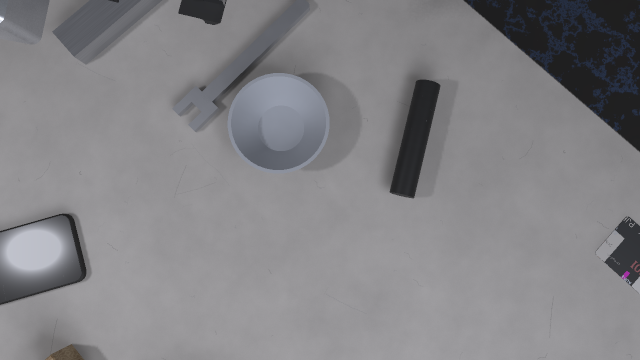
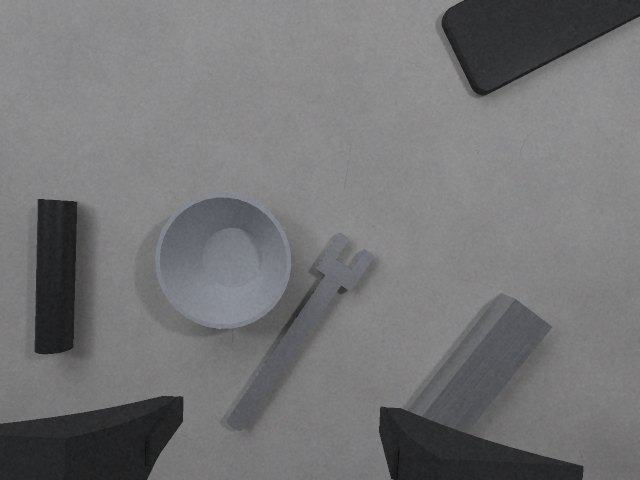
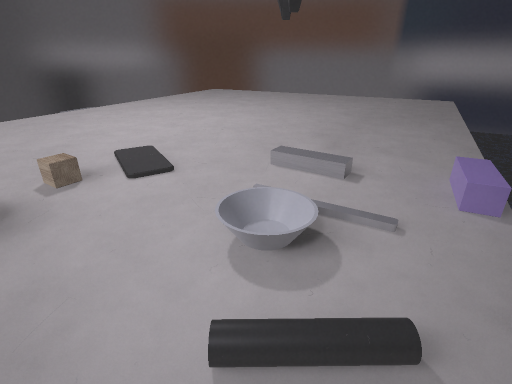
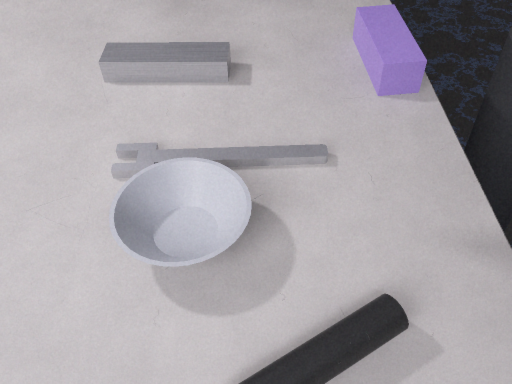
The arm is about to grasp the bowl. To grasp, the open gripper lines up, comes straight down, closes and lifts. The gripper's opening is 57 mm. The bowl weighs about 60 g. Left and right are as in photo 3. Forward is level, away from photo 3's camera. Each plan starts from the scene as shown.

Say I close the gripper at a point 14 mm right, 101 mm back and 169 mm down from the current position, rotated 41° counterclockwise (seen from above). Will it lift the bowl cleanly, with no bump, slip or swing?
No

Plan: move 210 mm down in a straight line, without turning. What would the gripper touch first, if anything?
The bowl
